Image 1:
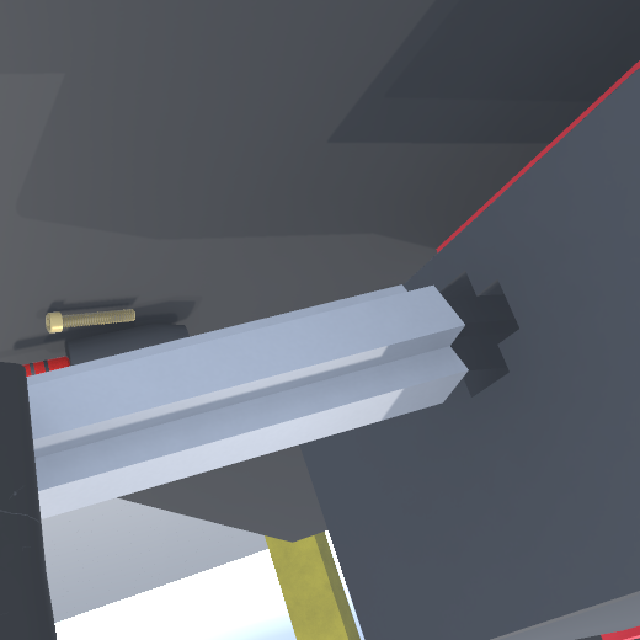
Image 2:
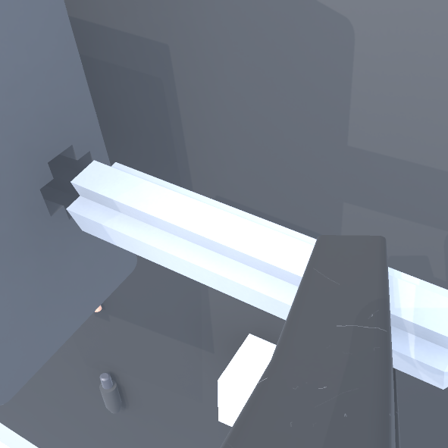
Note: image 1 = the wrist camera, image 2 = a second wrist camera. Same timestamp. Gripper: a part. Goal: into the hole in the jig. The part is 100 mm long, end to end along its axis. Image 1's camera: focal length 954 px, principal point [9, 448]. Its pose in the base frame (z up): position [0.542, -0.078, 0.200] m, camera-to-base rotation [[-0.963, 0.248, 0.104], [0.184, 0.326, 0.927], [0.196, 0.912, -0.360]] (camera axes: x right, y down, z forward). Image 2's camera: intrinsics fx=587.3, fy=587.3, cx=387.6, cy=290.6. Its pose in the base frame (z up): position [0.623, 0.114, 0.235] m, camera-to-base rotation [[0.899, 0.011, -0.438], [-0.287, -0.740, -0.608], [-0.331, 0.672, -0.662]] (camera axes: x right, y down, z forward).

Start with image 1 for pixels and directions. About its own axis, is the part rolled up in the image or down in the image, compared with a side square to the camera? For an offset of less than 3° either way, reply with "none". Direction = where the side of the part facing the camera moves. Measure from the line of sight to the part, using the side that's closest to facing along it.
Up
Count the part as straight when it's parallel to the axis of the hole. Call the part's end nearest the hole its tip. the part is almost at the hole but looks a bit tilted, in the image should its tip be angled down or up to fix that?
its tip should be angled down.
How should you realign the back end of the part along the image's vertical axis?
Tilt it up
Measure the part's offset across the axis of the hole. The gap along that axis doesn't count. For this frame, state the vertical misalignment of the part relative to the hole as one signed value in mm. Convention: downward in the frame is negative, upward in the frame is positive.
-0.8 mm
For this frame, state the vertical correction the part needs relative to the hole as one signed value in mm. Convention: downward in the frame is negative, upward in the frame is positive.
+0.8 mm
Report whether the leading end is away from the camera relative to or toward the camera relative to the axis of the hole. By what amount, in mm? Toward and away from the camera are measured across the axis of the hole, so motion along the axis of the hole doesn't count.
Toward, 0.5 mm
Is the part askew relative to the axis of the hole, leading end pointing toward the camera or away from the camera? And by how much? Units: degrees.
0°
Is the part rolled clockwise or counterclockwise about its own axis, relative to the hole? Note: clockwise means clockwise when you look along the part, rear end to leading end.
Counterclockwise
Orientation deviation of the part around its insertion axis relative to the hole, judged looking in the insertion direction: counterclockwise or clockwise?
counterclockwise
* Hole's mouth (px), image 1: [468, 334]
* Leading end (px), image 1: [426, 342]
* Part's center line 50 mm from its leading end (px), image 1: [132, 421]
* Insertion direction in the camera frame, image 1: [0.95, -0.09, 0.29]
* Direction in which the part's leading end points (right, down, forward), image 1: [0.93, -0.25, 0.27]
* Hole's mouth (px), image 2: [70, 183]
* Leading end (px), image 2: [96, 195]
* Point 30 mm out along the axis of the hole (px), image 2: [175, 218]
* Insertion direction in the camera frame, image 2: [-0.94, -0.32, 0.15]
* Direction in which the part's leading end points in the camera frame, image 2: [-0.89, -0.35, 0.30]
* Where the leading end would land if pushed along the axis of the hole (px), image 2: [68, 185]
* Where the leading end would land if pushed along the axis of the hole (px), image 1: [471, 339]
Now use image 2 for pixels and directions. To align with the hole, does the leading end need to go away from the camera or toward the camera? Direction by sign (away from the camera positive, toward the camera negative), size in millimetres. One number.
0.5
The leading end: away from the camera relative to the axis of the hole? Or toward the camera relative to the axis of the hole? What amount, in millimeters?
Toward, 0.5 mm
